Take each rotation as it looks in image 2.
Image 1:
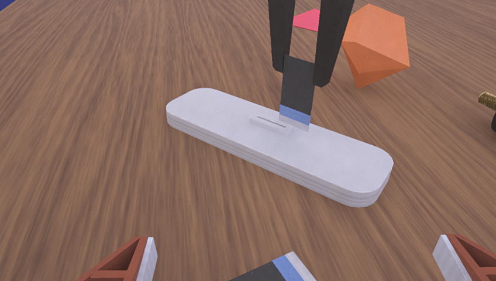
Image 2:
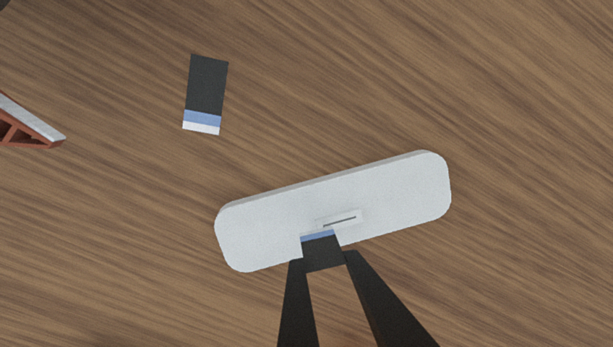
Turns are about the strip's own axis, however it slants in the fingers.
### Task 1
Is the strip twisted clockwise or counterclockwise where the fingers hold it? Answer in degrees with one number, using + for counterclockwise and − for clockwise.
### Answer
5
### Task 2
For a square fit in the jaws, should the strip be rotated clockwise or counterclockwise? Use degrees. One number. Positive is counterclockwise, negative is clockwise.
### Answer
-5
